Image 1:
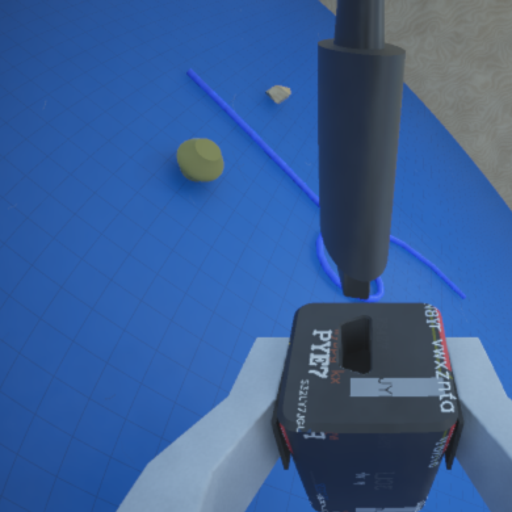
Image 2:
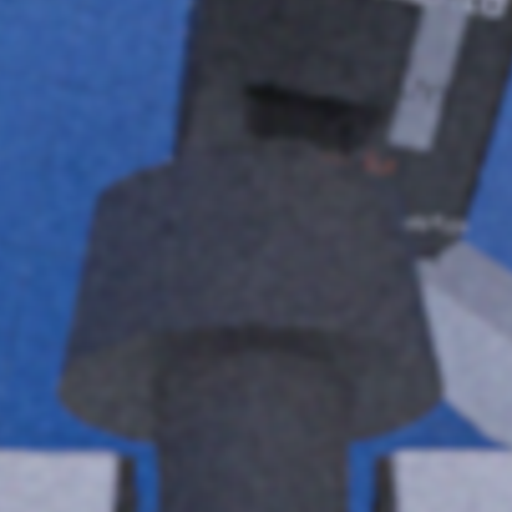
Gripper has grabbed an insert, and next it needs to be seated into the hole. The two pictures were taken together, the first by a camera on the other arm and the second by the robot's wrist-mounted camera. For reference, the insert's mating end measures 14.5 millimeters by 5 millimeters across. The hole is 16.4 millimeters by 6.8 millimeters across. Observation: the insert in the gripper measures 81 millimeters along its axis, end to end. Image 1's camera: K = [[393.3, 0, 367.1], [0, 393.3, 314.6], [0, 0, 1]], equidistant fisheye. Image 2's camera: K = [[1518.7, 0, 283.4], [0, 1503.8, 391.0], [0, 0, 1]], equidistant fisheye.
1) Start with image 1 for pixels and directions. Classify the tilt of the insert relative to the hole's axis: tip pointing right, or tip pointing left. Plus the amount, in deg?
left, 2°
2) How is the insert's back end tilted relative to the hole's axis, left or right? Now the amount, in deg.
right, 2°
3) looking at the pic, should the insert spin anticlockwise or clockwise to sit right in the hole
clockwise
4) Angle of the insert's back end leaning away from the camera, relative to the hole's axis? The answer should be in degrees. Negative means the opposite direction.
0
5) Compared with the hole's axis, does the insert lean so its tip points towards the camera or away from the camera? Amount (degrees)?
0°
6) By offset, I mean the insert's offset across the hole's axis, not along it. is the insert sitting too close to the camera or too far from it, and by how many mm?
too far from the camera, 6.9 mm
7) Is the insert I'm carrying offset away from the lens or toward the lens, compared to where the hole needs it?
It's offset away from the lens.
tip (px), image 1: (351, 279)
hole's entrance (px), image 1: (354, 342)
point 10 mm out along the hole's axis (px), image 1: (353, 309)
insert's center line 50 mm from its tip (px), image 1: (359, 22)
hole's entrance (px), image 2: (308, 122)
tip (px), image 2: (247, 162)
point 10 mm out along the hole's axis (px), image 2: (311, 159)
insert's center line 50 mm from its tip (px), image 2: (251, 415)
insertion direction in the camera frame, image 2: [-0.02, -0.56, 0.83]
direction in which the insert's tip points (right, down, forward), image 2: [-0.03, -0.52, 0.85]
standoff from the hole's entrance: 12.2 mm
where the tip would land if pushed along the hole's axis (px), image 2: (247, 116)
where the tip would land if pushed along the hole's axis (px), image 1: (352, 320)
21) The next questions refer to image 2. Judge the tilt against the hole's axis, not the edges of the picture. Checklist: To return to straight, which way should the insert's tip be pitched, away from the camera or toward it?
The tip should be pitched 2° toward the camera.
